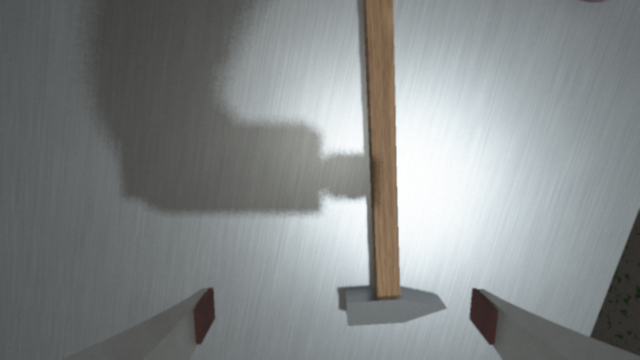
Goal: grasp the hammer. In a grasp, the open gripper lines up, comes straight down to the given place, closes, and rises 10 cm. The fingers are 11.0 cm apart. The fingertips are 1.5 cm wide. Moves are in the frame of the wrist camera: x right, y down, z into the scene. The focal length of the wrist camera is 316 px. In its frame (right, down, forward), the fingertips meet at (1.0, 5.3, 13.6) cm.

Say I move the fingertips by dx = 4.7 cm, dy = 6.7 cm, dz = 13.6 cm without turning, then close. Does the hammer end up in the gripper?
No.

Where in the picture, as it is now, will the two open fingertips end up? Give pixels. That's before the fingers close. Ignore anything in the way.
(321, 319) and (449, 319)

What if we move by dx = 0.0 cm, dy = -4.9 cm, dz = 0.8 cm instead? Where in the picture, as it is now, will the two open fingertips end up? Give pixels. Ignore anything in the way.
(220, 187) and (461, 188)

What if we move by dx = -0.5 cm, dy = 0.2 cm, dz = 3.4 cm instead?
(226, 282) and (431, 282)

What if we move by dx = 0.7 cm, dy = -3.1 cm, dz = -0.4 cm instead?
(227, 233) and (489, 233)

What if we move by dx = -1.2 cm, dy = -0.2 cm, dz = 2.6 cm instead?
(208, 279) and (422, 279)

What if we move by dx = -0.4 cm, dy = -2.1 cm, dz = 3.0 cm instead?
(225, 241) and (435, 241)

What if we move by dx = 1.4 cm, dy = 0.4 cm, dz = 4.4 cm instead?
(264, 279) and (458, 279)
